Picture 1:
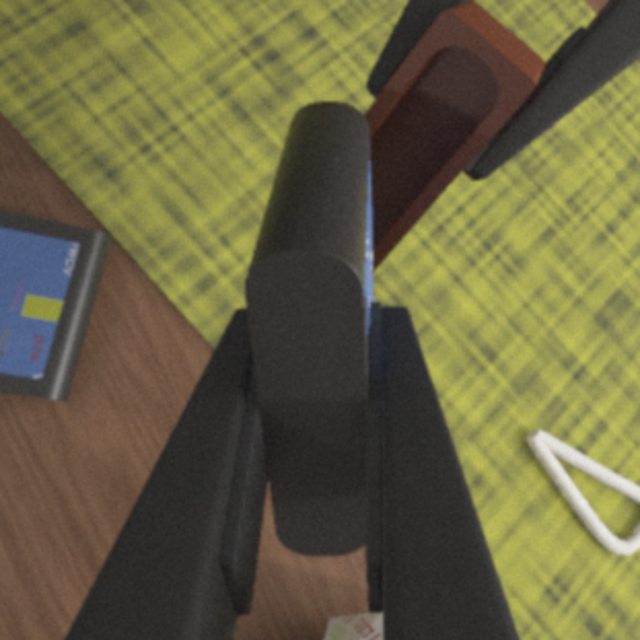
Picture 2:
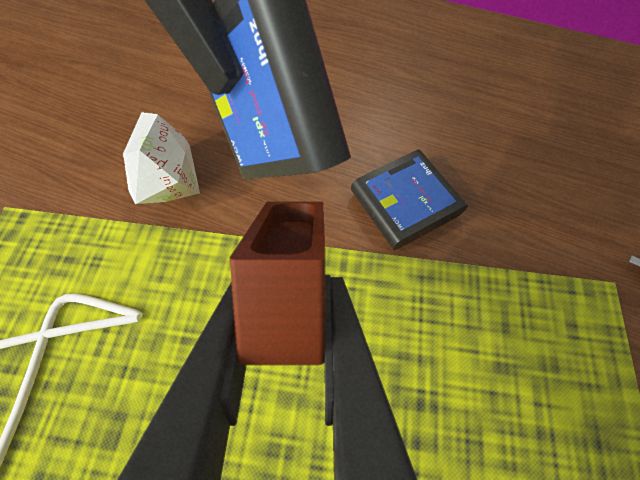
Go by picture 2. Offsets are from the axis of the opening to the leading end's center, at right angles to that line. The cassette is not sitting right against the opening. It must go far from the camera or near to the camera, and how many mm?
Near to the camera, by 12.8 mm.

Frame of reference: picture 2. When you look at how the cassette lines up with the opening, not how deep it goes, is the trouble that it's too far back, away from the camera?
Yes

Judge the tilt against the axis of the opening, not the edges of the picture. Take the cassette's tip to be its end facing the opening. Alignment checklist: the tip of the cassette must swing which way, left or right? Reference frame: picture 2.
left

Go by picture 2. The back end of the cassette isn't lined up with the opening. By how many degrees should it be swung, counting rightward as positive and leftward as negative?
+18°

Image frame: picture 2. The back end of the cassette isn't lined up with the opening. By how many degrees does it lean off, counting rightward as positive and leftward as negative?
-18°

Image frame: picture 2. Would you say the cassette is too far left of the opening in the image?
No

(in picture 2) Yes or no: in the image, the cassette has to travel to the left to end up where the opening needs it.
Yes
